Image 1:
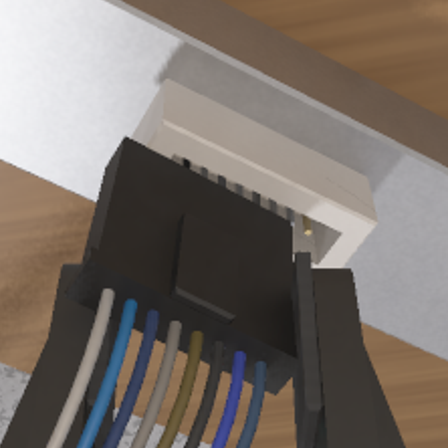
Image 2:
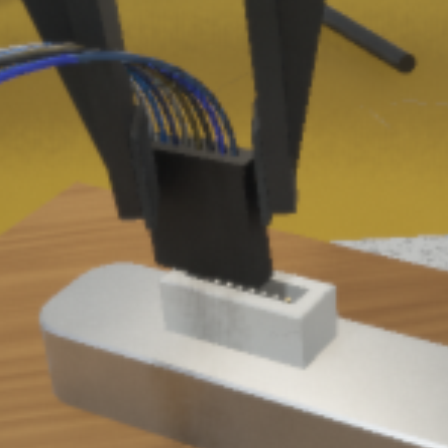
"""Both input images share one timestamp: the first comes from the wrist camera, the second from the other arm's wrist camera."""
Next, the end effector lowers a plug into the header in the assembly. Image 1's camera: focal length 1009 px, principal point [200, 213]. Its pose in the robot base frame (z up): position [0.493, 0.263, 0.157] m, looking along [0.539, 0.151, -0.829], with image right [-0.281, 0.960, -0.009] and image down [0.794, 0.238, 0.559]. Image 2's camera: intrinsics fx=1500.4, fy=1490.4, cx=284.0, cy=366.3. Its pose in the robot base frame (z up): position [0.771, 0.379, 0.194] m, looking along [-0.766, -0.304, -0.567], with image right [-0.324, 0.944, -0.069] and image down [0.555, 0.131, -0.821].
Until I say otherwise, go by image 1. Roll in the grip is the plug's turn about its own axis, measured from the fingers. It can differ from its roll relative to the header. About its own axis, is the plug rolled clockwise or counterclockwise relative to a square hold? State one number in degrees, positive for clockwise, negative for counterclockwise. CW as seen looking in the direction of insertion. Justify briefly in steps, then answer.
Across its leading end, its midline runs from [115, 150] to [280, 234]
Square in the fingers, that would run from [105, 189] to [295, 197]
So it's rolled about 29° clockwise
Answer: 29
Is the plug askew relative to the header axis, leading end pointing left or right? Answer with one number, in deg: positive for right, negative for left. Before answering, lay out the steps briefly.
Leading end at [200, 193]
20 mm back along its center line: [189, 297]
If it were straight, that would be at [198, 297]
The difference has a component of 8.6 px left
At about 9.6 px/mm, that's 8.6 / 9.6 = 0.9 mm
Its back end leans asin(0.9 / 20) = 3° that way, so its leading end points right
Answer: 3
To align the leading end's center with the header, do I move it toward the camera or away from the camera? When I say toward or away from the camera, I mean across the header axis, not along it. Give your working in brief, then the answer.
Image 1: leading end at [200, 193], header at [248, 211]
Image 2: leading end at [214, 271], header at [245, 282]
Let g be the gap along the axis, d the offset away from image 1's camera, and s the offset to the right in image 1
s ≈ -5.9 mm
In image 1 it looks -2.5 mm out along the axis: 0.56 g + 0.83 d + 0.04 s = -2.5
In image 2 it looks 2.4 mm out along the axis: 0.86 g - 0.52 d - 0.05 s = 2.4
Solving: g = 0.6 mm, d = -3.1 mm
Answer: away
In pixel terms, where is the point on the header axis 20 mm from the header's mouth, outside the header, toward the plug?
[254, 316]
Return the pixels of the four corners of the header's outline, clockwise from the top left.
[174, 153], [342, 233], [317, 265], [151, 188]
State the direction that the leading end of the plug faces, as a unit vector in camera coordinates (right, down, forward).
[0.05, -0.56, 0.83]
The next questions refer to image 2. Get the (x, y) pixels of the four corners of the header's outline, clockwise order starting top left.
[182, 275], [200, 260], [310, 289], [293, 304]
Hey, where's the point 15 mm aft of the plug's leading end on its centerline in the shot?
[202, 199]
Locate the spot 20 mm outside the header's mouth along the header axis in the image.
[236, 184]
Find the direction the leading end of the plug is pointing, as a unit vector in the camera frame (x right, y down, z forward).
[0.11, 0.82, 0.56]
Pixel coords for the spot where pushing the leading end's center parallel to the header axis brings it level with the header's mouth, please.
[214, 274]
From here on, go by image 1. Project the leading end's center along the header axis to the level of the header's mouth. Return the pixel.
[200, 190]
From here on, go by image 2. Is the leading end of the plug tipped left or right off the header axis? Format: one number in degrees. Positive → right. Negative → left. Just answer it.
3
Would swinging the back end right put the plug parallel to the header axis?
yes
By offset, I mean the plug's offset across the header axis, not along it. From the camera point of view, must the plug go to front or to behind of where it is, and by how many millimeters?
To front, 3.7 mm
